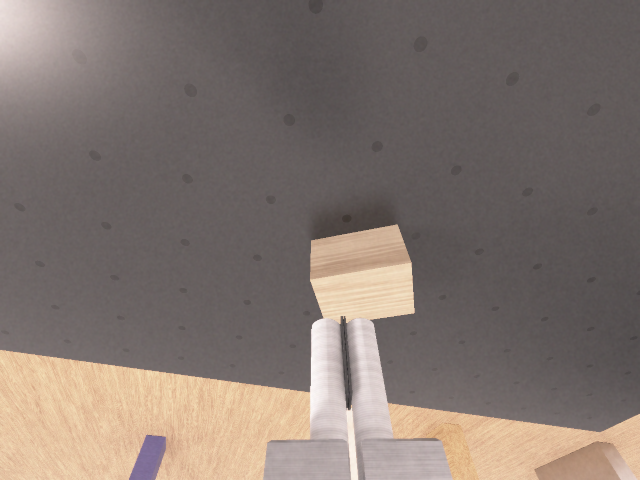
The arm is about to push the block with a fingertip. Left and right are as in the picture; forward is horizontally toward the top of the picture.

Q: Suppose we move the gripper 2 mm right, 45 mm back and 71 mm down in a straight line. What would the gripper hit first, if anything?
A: The block
